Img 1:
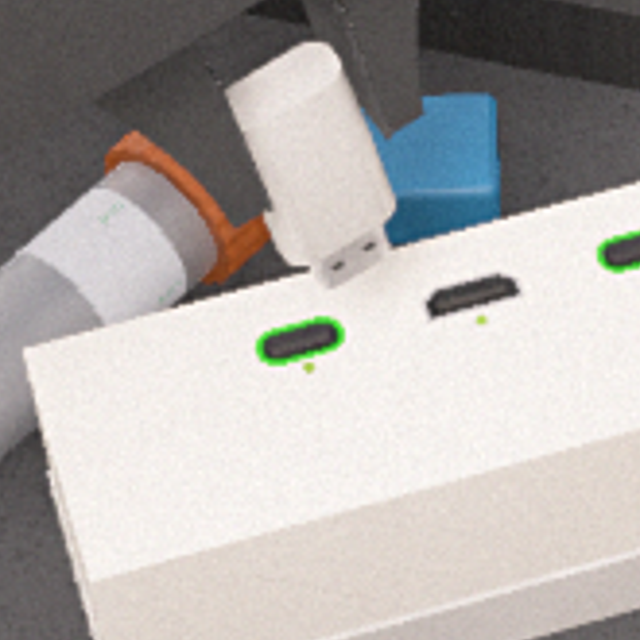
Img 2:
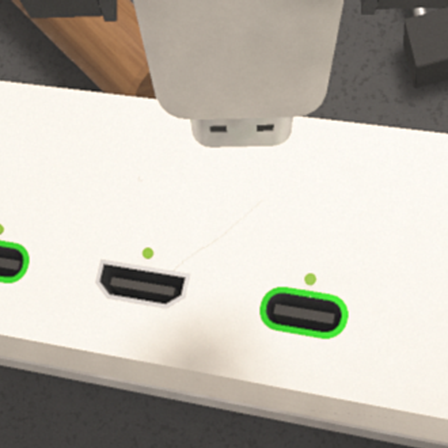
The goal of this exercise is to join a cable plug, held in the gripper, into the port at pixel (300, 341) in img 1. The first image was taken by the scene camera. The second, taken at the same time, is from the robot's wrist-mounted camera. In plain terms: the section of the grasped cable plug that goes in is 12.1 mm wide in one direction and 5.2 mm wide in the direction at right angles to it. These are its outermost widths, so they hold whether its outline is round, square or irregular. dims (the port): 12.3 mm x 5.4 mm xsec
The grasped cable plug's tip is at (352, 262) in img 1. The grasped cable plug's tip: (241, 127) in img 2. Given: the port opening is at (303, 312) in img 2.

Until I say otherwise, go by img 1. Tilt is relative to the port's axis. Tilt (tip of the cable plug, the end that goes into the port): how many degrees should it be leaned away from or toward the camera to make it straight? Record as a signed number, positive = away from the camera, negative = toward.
-2°
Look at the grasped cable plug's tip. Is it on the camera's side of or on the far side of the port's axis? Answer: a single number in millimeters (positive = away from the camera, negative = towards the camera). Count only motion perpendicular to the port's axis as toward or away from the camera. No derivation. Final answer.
-11.6
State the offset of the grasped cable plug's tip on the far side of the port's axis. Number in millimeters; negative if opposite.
-11.6
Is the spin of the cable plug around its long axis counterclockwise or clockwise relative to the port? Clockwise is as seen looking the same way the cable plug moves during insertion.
counterclockwise
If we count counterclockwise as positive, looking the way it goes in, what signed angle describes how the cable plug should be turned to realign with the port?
-14°
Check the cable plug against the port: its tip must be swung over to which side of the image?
Left
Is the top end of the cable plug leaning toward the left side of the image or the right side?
Left side
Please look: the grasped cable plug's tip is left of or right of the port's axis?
right
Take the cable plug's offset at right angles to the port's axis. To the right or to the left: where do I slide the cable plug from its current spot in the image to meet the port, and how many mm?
To the left, 9.3 mm
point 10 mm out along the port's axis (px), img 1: (294, 302)
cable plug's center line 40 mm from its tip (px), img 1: (287, 105)
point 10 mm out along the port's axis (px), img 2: (297, 294)
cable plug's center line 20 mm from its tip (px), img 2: (239, 24)
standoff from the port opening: 33.1 mm
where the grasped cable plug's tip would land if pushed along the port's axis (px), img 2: (276, 228)
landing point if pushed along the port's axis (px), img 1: (367, 393)
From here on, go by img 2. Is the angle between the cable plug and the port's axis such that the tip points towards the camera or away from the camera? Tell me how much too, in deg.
away, 4 deg
